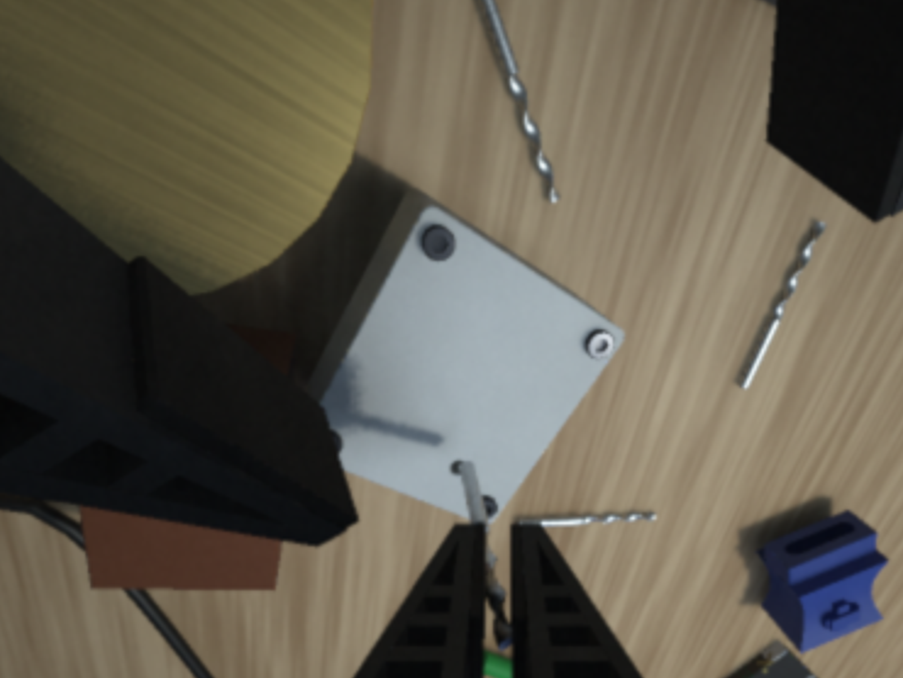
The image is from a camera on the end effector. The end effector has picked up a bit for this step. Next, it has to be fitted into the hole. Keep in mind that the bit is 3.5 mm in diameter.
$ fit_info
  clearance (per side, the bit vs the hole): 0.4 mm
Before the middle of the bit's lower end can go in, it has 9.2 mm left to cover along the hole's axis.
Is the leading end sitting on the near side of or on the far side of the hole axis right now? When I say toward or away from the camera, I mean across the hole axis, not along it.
near side
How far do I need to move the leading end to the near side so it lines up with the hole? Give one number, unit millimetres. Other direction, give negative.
-5.7
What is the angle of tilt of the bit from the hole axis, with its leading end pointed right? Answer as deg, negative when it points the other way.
3
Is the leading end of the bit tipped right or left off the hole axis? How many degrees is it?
3° right
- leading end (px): [466, 466]
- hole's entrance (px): [458, 468]
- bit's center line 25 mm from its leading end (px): [481, 533]
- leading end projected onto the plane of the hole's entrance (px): [459, 446]
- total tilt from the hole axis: 3°
